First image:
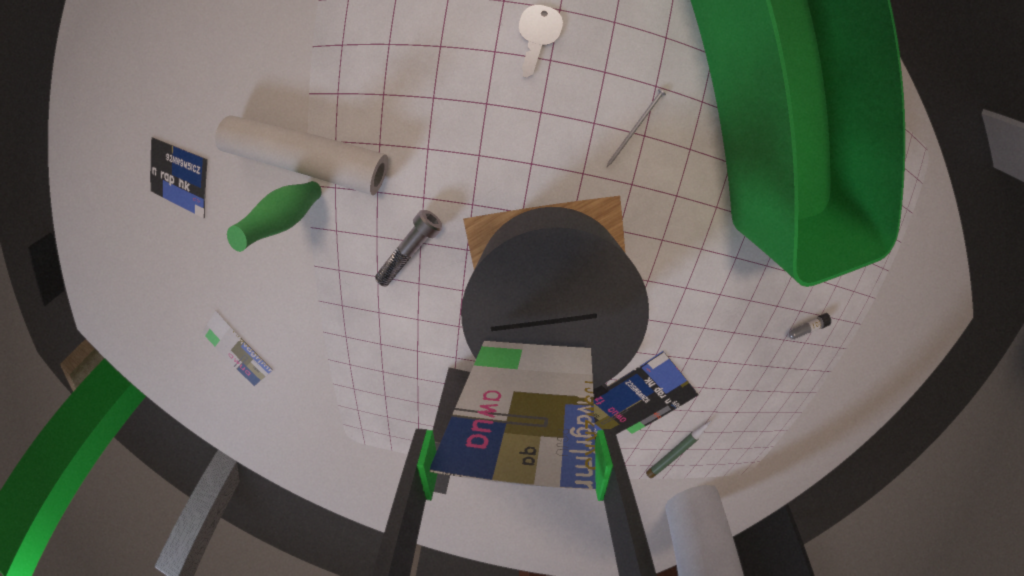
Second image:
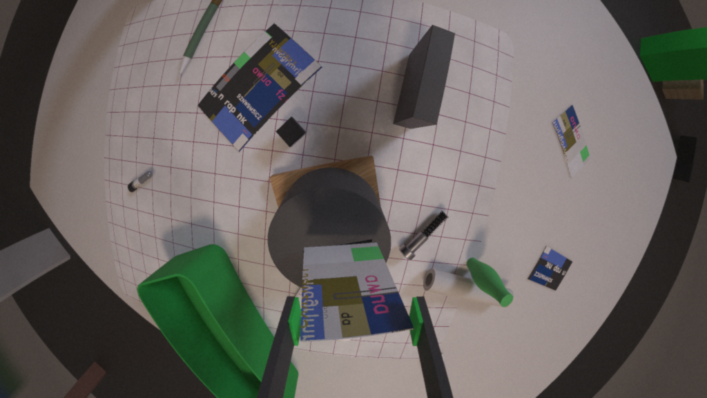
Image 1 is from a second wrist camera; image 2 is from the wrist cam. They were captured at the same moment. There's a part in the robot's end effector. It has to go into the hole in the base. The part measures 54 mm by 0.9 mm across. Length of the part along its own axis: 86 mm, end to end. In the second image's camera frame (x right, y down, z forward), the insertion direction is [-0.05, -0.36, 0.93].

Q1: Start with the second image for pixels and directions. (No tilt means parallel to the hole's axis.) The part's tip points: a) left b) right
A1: a
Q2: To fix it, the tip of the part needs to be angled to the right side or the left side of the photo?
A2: It needs to be angled to the right side.
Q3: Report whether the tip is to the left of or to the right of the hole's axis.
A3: right
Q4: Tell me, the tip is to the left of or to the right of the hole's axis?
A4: right
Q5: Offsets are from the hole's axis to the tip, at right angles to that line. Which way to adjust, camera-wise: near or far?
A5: Far.
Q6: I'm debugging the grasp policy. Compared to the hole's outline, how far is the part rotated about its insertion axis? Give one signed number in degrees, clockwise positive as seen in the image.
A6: 10°
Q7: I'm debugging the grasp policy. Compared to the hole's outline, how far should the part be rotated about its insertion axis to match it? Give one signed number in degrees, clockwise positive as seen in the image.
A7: -10°
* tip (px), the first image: [536, 345]
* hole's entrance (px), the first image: [543, 322]
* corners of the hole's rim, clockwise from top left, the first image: [490, 326], [596, 313], [597, 318], [491, 331]
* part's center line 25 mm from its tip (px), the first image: [531, 374]
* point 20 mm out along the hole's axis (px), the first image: [543, 342]
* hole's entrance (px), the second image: [337, 246]
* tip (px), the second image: [340, 245]
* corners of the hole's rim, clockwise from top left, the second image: [302, 250], [371, 239], [372, 242], [303, 253]
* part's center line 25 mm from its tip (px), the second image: [344, 264]
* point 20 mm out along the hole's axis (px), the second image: [337, 261]
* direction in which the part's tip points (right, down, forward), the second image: [-0.14, -0.34, 0.93]
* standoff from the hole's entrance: 10.6 mm
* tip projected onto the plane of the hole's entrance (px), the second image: [340, 238]
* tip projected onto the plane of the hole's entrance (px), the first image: [537, 335]
